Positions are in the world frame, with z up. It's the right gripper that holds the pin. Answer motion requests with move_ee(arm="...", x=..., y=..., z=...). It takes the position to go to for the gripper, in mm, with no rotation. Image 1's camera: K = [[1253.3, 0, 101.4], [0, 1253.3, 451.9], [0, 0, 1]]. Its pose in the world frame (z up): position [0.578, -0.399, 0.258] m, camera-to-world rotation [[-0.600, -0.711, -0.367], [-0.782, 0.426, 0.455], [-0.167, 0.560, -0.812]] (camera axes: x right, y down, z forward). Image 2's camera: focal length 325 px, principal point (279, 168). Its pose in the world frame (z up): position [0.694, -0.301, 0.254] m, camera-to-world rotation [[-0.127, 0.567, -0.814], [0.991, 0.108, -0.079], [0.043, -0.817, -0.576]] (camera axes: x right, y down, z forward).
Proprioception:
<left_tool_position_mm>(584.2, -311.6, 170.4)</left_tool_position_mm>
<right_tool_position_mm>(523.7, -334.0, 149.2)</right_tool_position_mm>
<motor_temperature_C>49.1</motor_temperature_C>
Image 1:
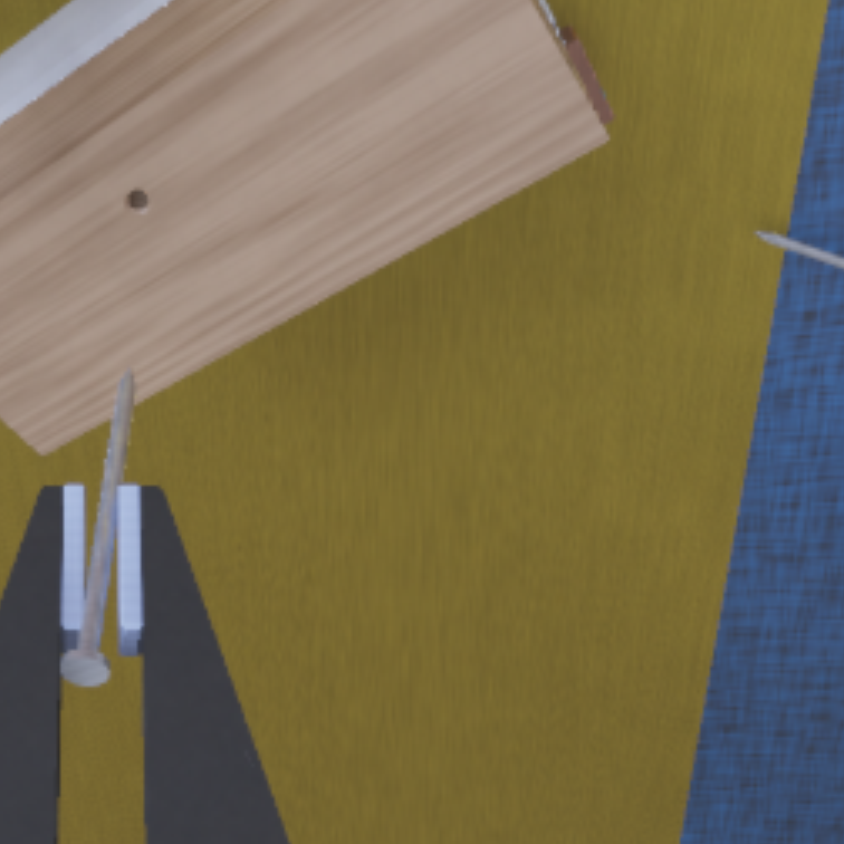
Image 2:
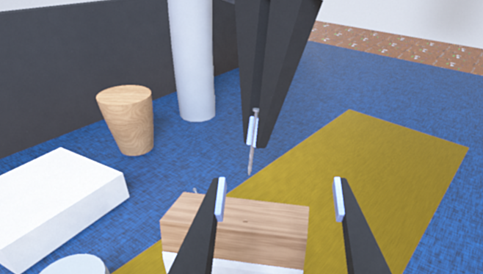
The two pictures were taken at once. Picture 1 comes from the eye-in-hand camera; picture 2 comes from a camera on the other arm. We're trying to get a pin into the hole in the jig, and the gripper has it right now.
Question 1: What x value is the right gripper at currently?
523.7 mm
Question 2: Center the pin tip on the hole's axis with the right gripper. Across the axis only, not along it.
move_ee(arm="right", x=525.0, y=-335.2, z=149.5)
